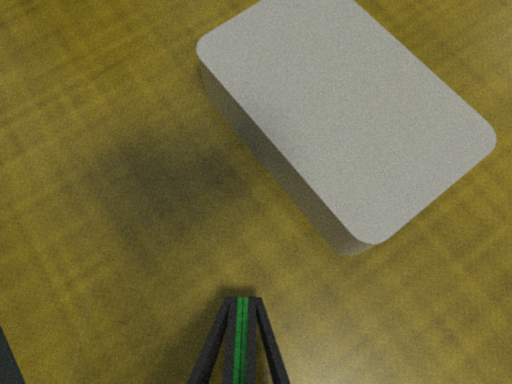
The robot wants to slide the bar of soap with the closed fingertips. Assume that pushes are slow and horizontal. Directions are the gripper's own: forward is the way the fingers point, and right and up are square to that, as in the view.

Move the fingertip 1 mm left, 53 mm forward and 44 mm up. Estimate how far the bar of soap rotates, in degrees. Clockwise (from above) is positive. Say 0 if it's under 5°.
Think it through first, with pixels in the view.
The push goes from (243, 303) to (242, 87).
In the view, it goes mostly up.
The center of mass is at (330, 111). Projected to the push's height, it's at (328, 118).
The push's line passes left of the center of mass.
Pushing up, left of the center of mass, turns it clockwise.
Answer: 18
